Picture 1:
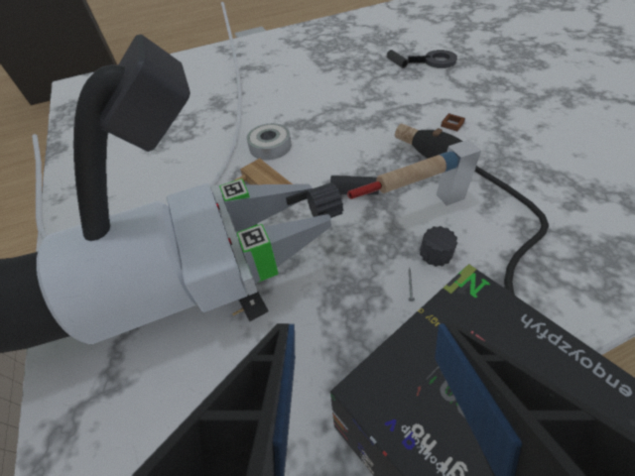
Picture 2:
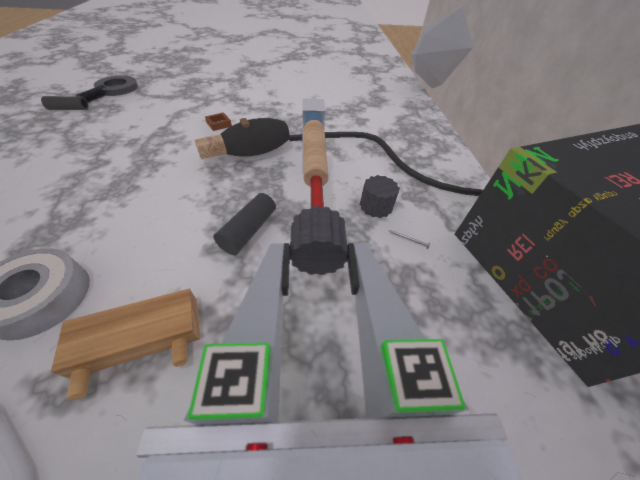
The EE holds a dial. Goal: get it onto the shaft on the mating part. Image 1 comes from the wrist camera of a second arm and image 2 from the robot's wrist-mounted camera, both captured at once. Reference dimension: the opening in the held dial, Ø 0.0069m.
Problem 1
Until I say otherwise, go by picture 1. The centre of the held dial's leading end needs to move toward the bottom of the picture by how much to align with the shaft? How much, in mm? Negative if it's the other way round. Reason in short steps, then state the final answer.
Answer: Leading end at [336, 198], shaft at [348, 195]
Gap along the axis ≈ 9.4 mm
Pushed straight on, it lands at [348, 194]
Its miss has a component of 1.3 px toward the top of the picture
Scale that way ≈ 1.38 px/mm
Offset = 1.3 / 1.38 = 0.9 mm
Answer: 0.9
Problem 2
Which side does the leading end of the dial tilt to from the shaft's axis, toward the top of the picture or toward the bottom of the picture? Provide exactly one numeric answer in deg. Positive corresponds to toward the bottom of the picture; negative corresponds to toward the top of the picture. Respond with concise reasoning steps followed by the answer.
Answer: Leading end at [336, 198]
10 mm back along its center line: [323, 202]
If it were straight, that would be at [323, 202]
The difference has a component of 0.2 px toward the top of the picture
At about 1.4 px/mm, that's 0.2 / 1.4 = 0.1 mm
Its tail end leans asin(0.1 / 10) = 1° that way, so its leading end points toward the bottom of the picture
Answer: 1
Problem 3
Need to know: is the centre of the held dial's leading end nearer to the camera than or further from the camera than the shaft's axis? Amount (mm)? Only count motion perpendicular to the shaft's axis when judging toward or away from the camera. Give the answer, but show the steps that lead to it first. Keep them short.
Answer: Picture 1: leading end at [336, 198], shaft at [348, 195]
Picture 2: leading end at [318, 225], shaft at [317, 213]
Let g be the gap along the axis, d the offset away from picture 1's camera, and s the offset downward in picture 1
s ≈ -0.9 mm
In picture 1 it looks 8.6 mm out along the axis: 0.95 g + 0.32 d = 8.6
In picture 2 it looks 0.1 mm across the axis (right is positive): -0.74 d + 0.67 s = 0.1
Solving: g = 9.4 mm, d = -1.0 mm
Answer: Nearer, 1.0 mm
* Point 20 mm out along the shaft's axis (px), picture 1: [323, 204]
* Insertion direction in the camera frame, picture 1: [0.92, -0.34, 0.20]
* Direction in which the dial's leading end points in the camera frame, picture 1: [0.93, -0.32, 0.19]
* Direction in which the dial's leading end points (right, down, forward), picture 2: [-0.02, -0.77, 0.64]
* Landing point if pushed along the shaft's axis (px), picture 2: [317, 211]
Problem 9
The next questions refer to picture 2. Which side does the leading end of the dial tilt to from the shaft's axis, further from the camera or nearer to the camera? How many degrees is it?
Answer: 0 degrees
